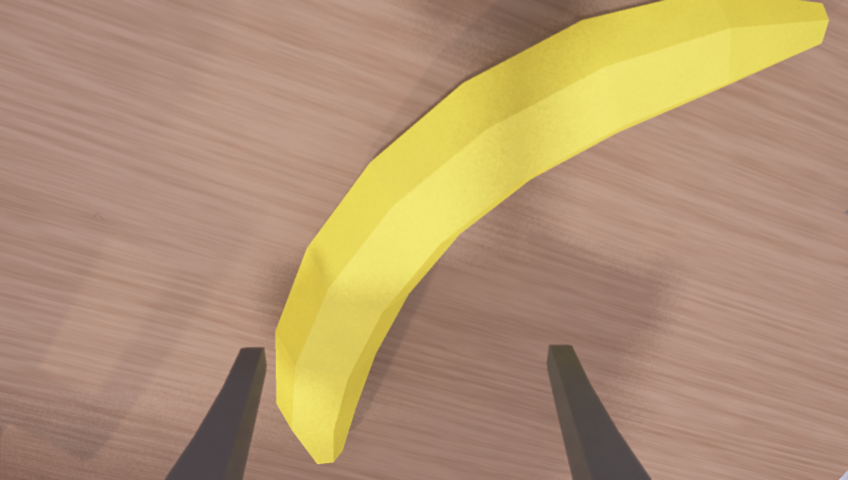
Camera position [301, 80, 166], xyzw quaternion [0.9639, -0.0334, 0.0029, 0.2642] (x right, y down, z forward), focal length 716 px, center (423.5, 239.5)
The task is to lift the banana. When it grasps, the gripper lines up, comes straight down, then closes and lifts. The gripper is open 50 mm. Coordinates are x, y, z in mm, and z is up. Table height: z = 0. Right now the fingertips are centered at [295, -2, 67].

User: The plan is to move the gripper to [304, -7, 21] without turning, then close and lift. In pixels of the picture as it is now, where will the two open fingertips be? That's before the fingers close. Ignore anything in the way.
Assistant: [338, 243] and [549, 242]

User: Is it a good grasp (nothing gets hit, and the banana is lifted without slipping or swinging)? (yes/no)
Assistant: no

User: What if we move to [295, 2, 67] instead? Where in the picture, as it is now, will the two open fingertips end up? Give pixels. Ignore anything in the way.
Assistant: [262, 340] and [548, 338]

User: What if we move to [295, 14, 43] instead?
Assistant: [271, 211] and [528, 210]

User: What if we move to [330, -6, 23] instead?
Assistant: [448, 236] and [662, 235]

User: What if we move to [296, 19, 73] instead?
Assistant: [237, 276] and [558, 274]
